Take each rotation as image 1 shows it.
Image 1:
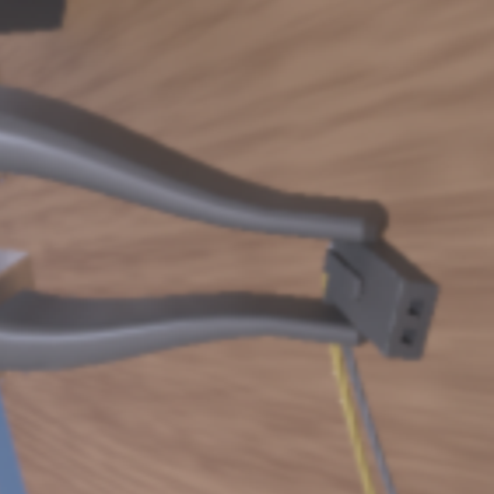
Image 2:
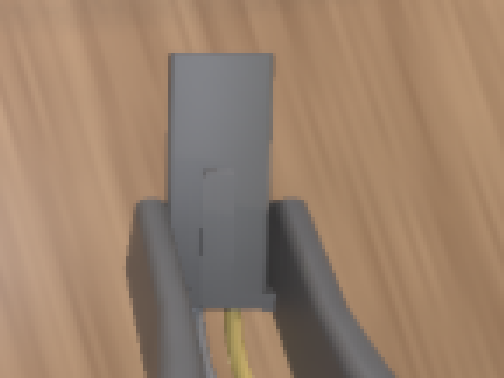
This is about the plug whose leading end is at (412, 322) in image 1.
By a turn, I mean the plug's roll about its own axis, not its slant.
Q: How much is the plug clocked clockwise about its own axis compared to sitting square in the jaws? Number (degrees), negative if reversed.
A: 11
